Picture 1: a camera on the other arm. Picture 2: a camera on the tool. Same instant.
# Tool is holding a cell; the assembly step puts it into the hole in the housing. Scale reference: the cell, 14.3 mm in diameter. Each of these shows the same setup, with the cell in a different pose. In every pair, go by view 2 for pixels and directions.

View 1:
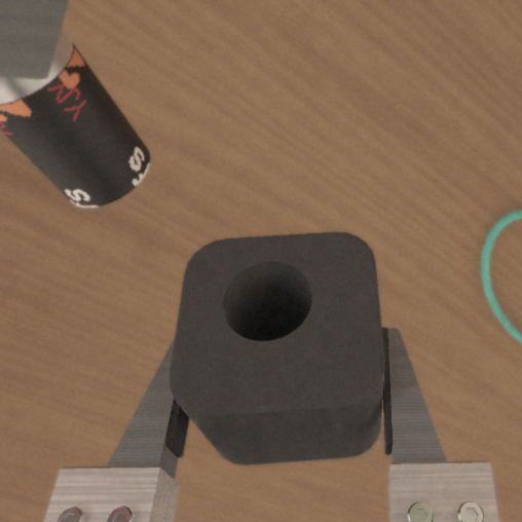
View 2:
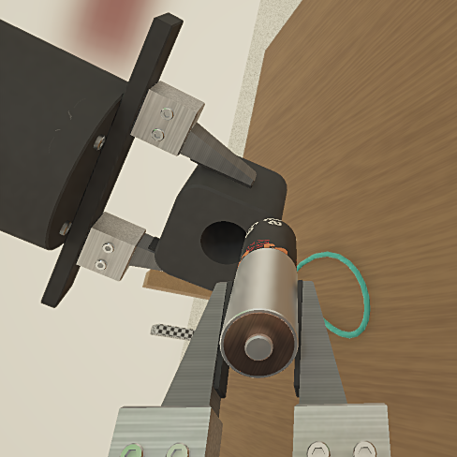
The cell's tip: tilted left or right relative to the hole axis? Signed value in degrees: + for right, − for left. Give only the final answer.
-1

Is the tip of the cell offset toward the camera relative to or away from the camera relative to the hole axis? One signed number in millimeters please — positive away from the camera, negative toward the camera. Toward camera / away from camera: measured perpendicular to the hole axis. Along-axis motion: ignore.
-20.4

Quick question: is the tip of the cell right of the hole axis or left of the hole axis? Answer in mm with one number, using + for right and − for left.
13.1
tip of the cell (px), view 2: (270, 242)

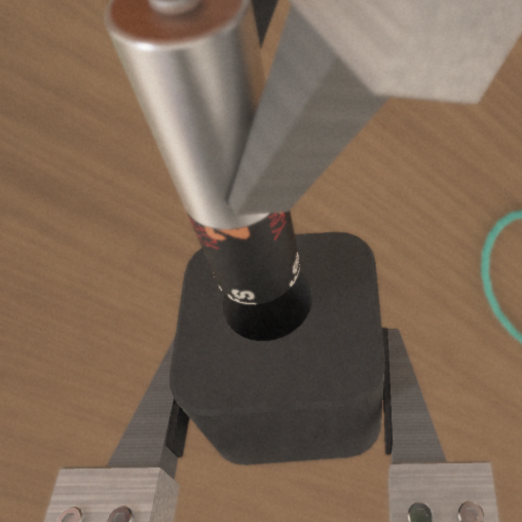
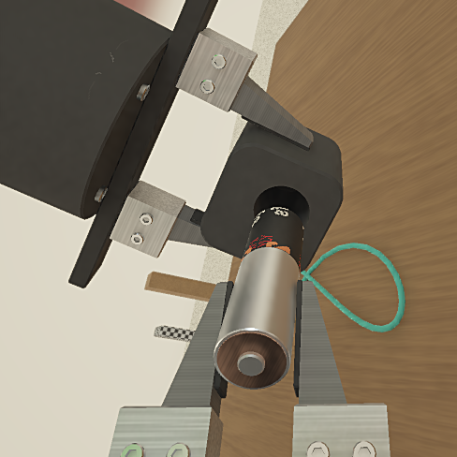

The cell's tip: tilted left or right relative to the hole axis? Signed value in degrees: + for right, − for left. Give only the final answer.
0

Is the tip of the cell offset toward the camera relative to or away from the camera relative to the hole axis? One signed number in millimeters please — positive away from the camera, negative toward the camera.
0.0

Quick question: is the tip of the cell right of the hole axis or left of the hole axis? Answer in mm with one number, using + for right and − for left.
0.0
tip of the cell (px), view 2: (278, 229)

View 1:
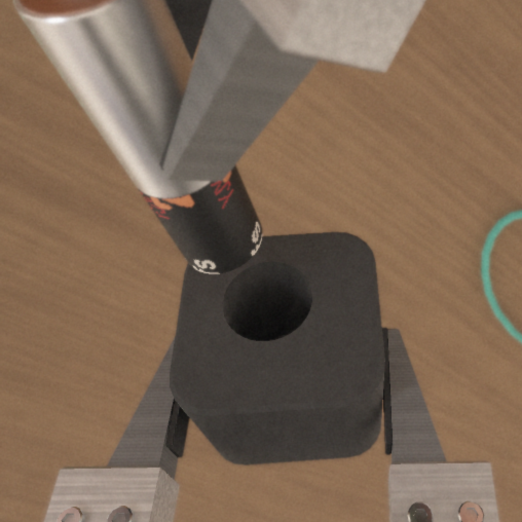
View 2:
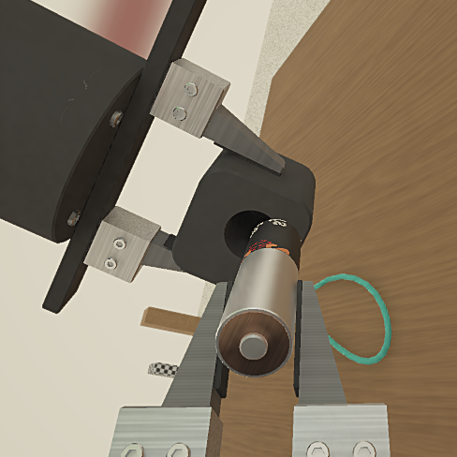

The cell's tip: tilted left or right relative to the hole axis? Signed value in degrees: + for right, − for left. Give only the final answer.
0

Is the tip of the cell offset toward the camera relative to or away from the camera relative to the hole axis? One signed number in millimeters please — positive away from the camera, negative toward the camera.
-5.4

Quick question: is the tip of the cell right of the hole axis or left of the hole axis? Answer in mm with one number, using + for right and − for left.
7.2
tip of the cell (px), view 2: (275, 243)
